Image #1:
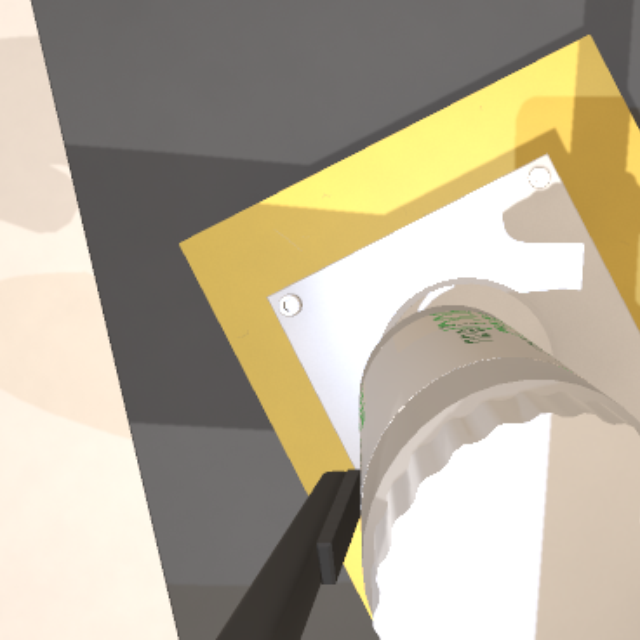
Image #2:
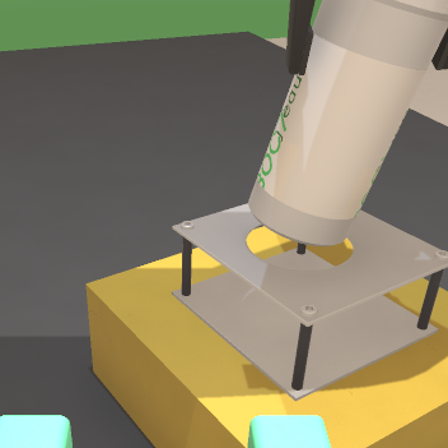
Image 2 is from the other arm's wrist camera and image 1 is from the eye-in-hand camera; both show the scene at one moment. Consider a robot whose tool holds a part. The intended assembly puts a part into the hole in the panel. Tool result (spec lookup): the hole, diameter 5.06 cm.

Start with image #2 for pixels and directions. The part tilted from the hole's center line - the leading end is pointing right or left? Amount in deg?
left, 14.4°
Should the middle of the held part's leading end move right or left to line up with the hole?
right
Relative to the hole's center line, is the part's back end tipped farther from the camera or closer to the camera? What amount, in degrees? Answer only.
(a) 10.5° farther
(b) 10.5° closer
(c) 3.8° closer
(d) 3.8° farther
d
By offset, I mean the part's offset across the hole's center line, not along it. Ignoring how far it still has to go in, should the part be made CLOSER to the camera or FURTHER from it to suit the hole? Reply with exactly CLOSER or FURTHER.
FURTHER
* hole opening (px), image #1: x=468, y=370
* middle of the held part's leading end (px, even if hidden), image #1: x=448, y=389
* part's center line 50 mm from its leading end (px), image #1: x=478, y=445
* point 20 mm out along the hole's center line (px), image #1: x=459, y=384
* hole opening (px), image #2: x=299, y=240
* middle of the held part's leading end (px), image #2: x=295, y=221
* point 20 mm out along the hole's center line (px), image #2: x=304, y=202
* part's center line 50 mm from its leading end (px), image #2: x=339, y=117
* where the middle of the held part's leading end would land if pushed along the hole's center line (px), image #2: x=292, y=244
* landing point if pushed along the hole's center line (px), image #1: x=454, y=380
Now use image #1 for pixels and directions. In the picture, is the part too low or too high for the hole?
It's too low in the picture.
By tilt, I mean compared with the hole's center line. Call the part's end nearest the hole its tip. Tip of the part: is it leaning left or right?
Left.
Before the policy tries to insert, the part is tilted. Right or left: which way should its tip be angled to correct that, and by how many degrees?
Right, 14.8 degrees
